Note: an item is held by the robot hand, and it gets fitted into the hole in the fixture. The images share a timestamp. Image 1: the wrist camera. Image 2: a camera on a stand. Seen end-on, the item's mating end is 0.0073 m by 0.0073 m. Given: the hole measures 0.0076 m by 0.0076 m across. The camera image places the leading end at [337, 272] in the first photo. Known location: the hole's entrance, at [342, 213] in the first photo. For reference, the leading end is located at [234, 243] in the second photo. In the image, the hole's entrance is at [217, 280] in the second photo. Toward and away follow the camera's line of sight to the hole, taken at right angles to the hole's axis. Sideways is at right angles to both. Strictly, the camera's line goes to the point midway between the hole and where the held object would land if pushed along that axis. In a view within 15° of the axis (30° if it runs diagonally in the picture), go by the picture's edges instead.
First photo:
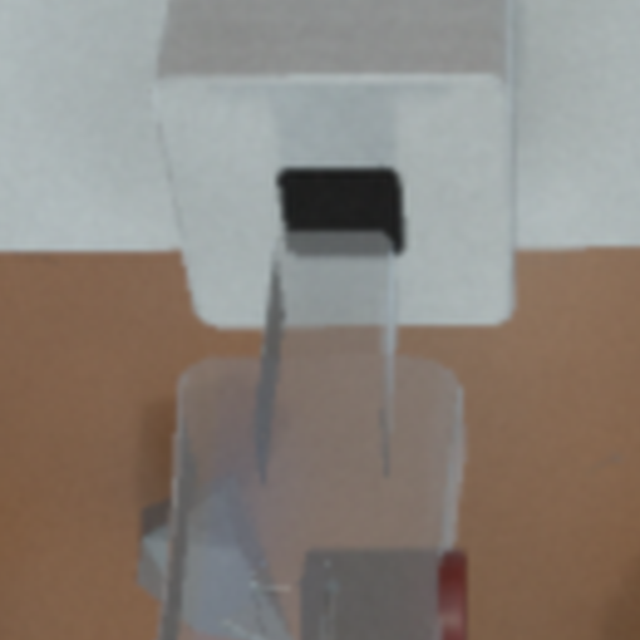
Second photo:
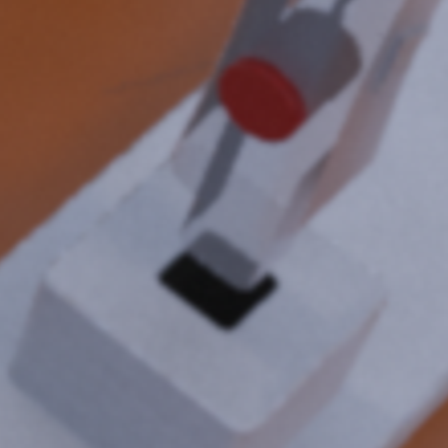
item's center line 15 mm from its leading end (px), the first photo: [321, 454]
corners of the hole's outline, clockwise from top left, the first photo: [278, 169], [397, 169], [403, 254], [290, 255]
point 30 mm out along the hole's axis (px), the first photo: [309, 589]
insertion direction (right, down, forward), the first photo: [0.01, -0.78, 0.62]
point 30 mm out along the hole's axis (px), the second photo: [316, 58]
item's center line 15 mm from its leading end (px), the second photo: [282, 134]
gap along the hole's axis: 5 mm
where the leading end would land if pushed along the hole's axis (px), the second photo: [217, 280]
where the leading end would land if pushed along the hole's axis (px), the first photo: [342, 213]
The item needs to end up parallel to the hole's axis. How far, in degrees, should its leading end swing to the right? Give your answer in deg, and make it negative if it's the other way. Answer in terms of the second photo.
0
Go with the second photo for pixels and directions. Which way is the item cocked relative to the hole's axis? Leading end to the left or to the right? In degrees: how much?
0 degrees
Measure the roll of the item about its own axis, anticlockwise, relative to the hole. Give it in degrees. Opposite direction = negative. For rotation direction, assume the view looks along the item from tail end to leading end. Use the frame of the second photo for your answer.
0
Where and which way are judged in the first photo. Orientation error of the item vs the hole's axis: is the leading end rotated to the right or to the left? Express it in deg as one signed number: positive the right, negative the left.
0
